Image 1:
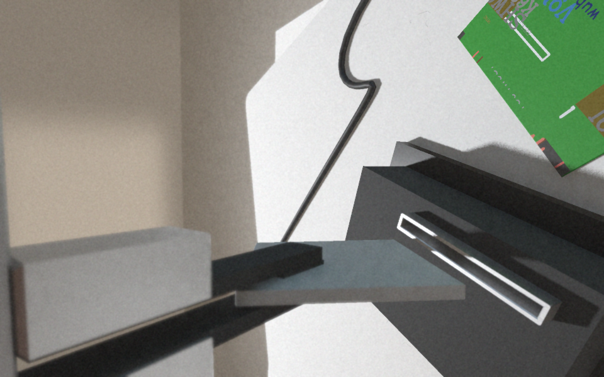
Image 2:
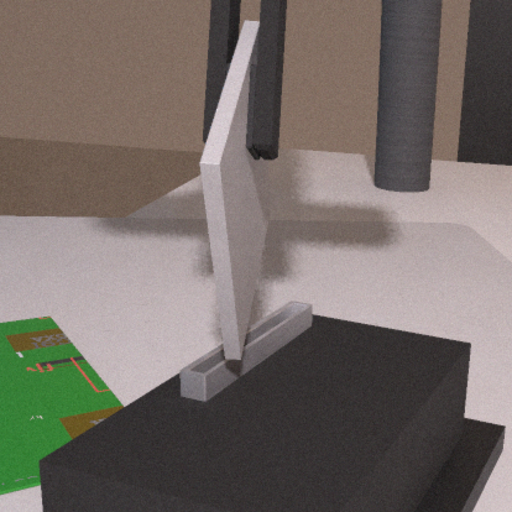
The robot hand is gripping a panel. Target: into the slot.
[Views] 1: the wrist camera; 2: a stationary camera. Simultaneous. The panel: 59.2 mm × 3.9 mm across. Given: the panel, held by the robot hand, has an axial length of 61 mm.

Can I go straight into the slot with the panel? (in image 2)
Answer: Not yet. Swing the panel's rear end 3.7 degrees right and 26.9 degrees to the far side, pivoting on its leading end. Twist it 20.2 degrees clockwise, as seen from its rear end. Shift the panel 1.1 mm right and 2.1 mm to the far side. Then push it straight in.
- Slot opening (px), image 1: (457, 258)
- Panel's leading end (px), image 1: (421, 261)
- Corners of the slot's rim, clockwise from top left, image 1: (403, 218), (542, 307), (536, 318), (400, 226)
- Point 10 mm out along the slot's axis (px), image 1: (440, 262)
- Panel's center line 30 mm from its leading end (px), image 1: (336, 264)
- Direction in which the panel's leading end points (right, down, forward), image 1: [1.00, -0.01, 0.05]
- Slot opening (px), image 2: (253, 333)
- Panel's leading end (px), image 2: (250, 277)
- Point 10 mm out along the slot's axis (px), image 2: (254, 300)
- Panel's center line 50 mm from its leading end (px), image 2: (236, 124)
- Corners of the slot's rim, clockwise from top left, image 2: (188, 369), (294, 302), (306, 305), (203, 372)
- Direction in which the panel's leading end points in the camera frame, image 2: [-0.08, 0.70, 0.71]
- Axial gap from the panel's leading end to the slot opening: 17.4 mm
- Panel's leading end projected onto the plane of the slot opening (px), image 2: (249, 336)
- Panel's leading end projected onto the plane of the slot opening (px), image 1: (452, 255)

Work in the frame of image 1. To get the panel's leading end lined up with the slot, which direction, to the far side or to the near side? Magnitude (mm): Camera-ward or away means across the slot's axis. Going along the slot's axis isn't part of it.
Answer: Near side, 1.8 mm

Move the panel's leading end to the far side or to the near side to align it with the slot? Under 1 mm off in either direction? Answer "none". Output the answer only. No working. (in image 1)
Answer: Near side
